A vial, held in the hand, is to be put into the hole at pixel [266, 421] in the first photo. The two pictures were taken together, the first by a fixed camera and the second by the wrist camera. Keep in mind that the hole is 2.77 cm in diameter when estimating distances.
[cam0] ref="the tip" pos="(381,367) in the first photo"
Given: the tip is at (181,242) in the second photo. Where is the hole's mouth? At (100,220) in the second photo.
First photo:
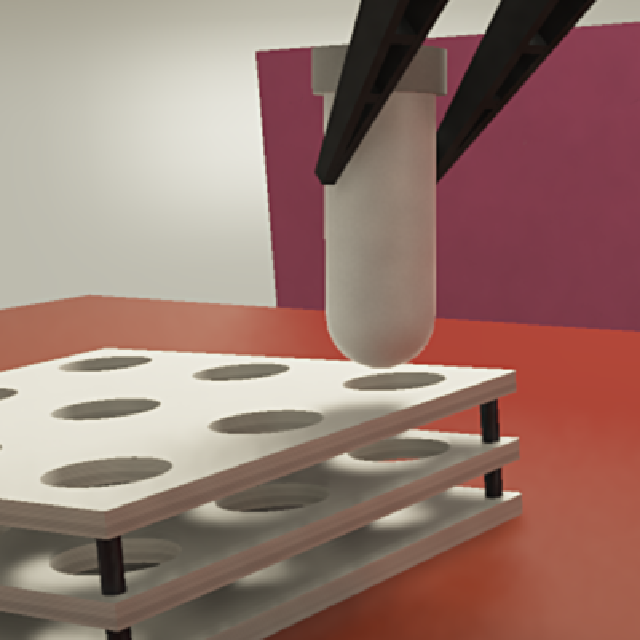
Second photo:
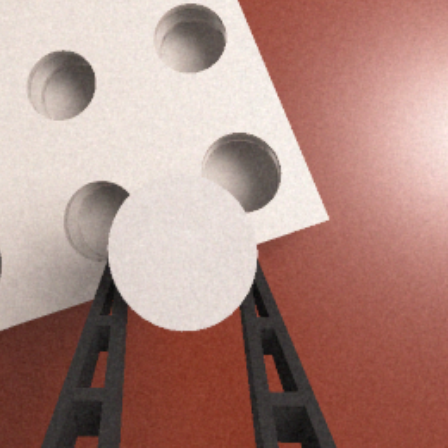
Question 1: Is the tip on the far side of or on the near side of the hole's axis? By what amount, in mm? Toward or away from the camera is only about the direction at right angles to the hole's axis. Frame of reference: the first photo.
10 mm to the far side
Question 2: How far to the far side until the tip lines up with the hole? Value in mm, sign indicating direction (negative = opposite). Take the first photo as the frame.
-10
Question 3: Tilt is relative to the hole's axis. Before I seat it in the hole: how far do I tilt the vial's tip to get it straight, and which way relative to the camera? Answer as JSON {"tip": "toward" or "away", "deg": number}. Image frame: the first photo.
{"tip": "away", "deg": 3}
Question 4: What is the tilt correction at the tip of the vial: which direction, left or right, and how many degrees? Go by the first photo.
Right, 4°
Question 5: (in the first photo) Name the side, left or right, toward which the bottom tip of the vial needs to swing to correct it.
right
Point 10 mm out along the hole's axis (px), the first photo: (262,380)
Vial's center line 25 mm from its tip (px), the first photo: (380,265)
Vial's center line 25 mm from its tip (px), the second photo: (181,244)
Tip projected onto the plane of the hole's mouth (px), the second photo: (183,241)
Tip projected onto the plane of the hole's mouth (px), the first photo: (383,404)
